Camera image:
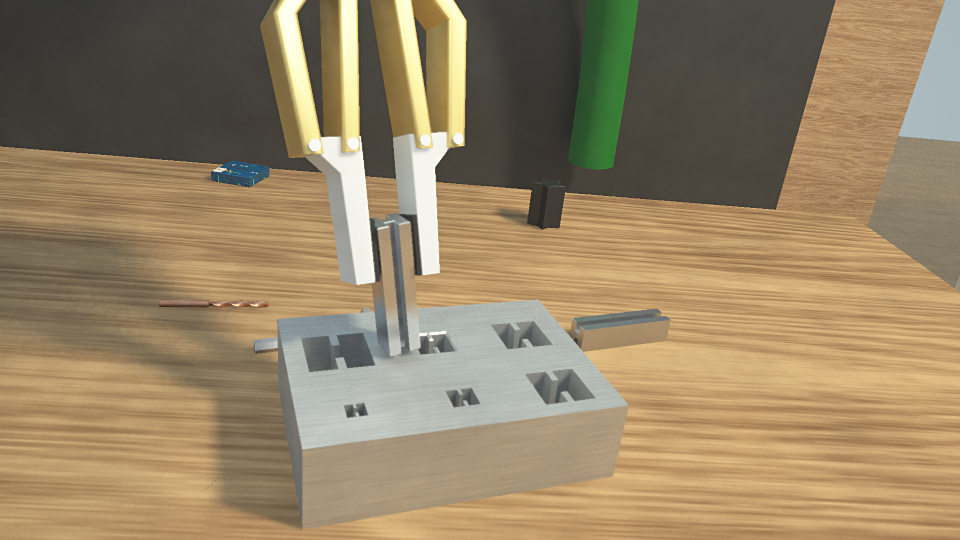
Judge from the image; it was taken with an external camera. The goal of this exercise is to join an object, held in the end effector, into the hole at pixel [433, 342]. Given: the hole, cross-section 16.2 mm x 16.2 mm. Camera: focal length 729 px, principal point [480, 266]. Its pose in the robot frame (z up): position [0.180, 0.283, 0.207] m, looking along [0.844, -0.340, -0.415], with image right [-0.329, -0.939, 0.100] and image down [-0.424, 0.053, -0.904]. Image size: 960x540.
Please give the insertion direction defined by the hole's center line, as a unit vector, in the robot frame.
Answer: [0.00, 0.00, -1.00]
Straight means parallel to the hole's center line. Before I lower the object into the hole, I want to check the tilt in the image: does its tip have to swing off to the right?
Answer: No
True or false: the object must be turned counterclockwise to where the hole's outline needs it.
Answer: False
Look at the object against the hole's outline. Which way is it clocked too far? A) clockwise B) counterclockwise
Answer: B
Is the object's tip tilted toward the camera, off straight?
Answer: Yes.
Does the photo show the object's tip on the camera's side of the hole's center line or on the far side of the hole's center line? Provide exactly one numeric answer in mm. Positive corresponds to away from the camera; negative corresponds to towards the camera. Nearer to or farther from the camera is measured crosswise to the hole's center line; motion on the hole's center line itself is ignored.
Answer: -9
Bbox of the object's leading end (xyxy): [379, 335, 419, 357]
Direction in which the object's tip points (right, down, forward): [0.04, 0.92, 0.39]
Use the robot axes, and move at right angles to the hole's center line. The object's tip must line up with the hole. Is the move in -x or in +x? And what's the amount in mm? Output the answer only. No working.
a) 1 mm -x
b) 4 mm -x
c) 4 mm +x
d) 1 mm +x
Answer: c
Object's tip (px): [399, 346]
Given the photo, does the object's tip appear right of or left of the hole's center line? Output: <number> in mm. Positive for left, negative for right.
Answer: 15
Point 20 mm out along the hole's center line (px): [436, 303]
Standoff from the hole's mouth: 2 mm
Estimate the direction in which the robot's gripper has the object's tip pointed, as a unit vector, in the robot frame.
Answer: [-0.08, -0.12, -0.99]
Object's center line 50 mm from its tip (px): [389, 239]
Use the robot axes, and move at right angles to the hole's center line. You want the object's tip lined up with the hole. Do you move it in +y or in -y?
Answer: -y
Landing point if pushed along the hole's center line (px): [398, 350]
